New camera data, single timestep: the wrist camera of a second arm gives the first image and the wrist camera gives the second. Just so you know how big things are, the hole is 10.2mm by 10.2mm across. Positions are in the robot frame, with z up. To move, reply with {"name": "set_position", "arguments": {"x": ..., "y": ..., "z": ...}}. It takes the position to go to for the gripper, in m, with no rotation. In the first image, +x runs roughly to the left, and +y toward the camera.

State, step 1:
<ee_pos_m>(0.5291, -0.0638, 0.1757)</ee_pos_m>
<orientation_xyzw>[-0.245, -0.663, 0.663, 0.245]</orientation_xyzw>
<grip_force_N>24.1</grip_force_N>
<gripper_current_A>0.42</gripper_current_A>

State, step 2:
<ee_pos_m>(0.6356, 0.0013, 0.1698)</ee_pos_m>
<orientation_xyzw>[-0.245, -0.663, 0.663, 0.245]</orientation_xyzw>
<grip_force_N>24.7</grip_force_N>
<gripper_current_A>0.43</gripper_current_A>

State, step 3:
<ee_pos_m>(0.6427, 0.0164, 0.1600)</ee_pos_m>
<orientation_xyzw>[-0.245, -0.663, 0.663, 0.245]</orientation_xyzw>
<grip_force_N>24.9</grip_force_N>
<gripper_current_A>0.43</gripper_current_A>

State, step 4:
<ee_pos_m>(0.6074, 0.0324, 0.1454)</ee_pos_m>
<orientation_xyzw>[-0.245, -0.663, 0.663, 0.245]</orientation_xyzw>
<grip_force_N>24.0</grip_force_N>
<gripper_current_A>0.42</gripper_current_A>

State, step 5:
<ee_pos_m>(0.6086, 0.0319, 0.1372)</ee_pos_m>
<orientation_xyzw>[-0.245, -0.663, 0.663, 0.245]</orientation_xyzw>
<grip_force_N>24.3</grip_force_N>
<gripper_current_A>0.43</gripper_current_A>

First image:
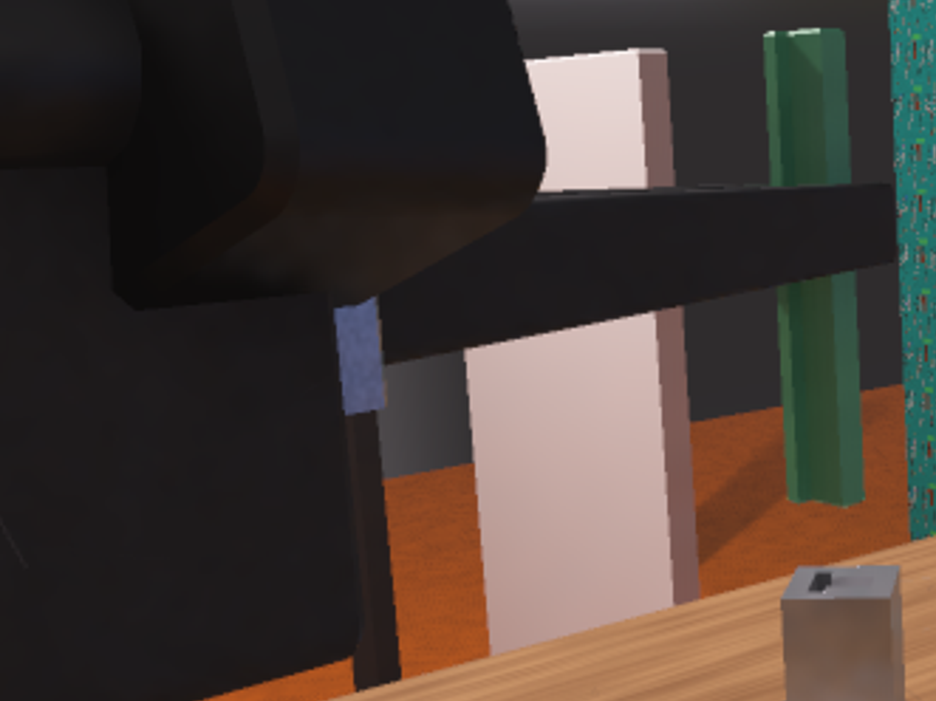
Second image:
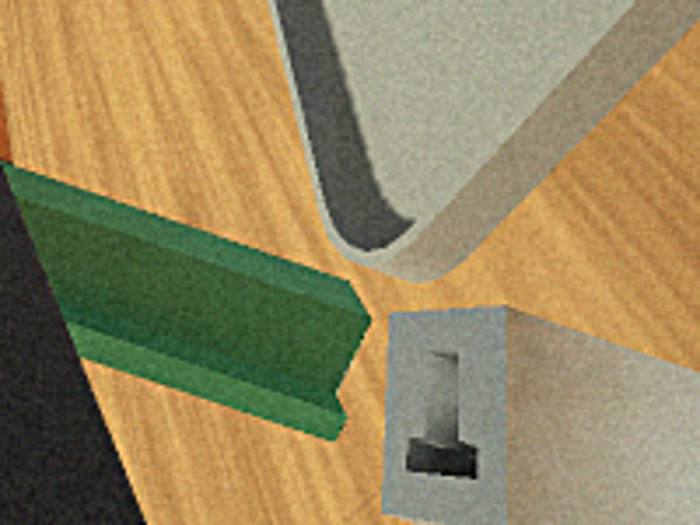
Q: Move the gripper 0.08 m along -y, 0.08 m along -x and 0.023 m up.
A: {"name": "set_position", "arguments": {"x": 0.5286, "y": -0.0481, "z": 0.1602}}
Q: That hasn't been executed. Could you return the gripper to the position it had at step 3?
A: {"name": "set_position", "arguments": {"x": 0.6427, "y": 0.0164, "z": 0.1600}}
